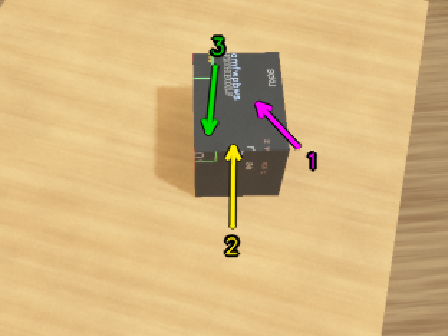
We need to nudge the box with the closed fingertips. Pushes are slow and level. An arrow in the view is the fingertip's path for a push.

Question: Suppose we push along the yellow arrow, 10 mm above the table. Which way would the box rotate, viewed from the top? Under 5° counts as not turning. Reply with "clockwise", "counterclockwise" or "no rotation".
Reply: no rotation

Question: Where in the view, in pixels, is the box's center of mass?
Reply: (236, 125)

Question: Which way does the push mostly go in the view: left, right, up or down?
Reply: up

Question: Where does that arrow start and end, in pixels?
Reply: From (232, 226) to (233, 147)
